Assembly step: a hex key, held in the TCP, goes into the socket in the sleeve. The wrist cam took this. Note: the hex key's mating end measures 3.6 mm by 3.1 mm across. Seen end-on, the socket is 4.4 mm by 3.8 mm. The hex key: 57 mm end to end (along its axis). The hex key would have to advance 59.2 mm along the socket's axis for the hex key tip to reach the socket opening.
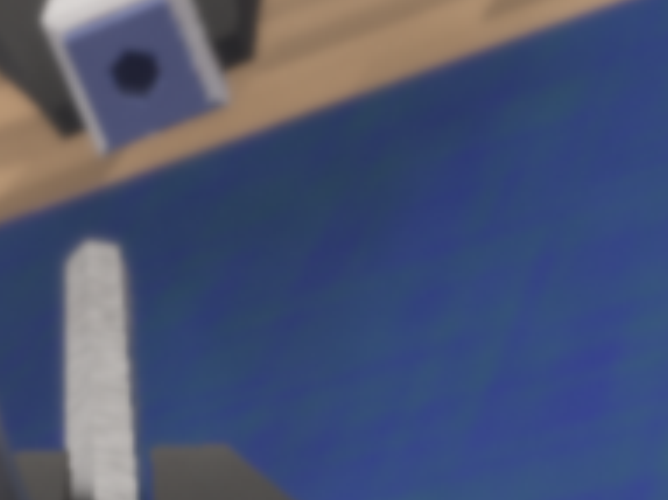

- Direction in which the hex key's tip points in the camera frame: [-0.04, -0.24, 0.97]
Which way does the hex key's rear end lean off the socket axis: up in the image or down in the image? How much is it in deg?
Down, 6°
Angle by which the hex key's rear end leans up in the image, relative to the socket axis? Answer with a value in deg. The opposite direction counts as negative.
-6
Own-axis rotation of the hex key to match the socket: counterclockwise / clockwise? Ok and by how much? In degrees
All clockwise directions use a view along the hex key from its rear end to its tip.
Counterclockwise, 5°
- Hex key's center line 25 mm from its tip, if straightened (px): (82, 416)
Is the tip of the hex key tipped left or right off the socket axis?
Left
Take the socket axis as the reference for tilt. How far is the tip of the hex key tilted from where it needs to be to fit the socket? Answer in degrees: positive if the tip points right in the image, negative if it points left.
-2°
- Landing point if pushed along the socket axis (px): (115, 79)
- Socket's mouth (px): (136, 75)
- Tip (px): (97, 267)
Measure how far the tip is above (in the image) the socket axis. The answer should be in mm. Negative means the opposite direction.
-0.3
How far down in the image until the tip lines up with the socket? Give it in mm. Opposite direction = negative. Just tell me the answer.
-0.3
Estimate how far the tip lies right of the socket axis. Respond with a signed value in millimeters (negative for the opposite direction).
-1.7
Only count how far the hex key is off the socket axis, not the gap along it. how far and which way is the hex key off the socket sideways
1.7 mm left
